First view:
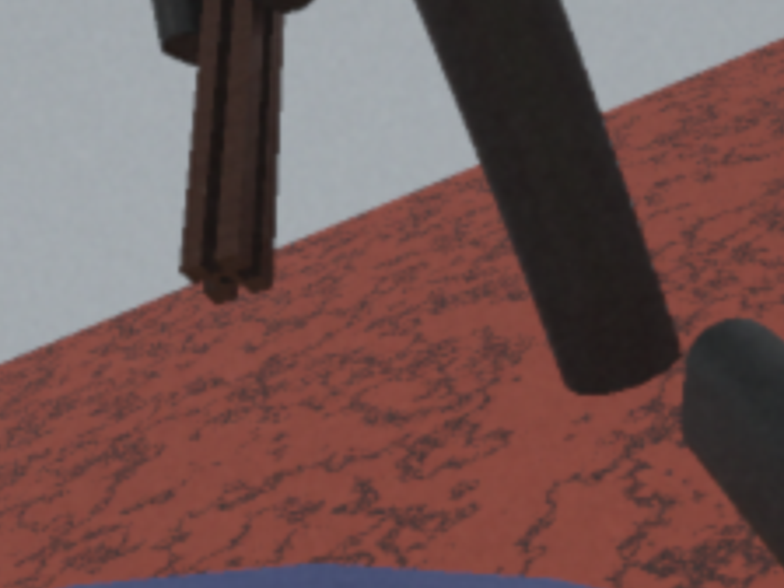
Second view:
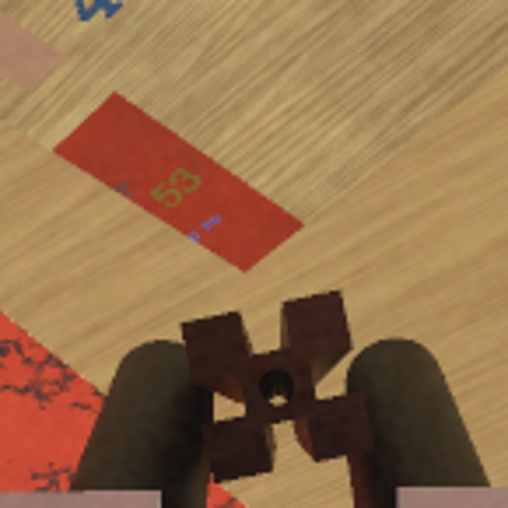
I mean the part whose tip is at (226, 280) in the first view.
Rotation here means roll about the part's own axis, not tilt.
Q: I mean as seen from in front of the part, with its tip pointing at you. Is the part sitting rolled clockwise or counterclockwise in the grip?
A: clockwise

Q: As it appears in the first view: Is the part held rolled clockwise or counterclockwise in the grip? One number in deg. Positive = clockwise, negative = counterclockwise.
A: +11
